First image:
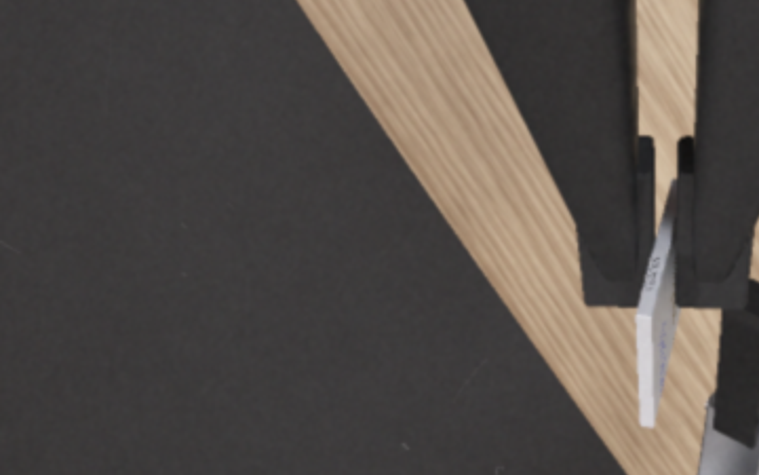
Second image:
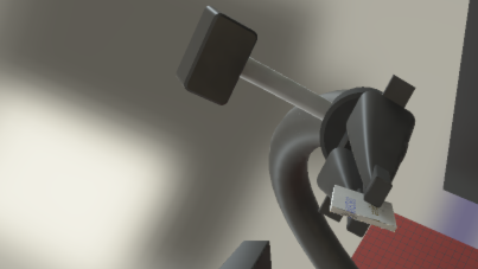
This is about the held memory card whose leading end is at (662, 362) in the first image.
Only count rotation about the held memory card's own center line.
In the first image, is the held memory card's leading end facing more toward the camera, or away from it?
away
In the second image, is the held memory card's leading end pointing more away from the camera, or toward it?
toward
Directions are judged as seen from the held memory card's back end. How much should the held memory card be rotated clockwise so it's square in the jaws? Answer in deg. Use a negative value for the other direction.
-10.5
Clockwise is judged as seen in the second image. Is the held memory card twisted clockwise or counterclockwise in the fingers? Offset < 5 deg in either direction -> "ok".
counterclockwise
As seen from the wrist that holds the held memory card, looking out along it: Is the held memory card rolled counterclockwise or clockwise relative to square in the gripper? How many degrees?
clockwise, 10.5 deg
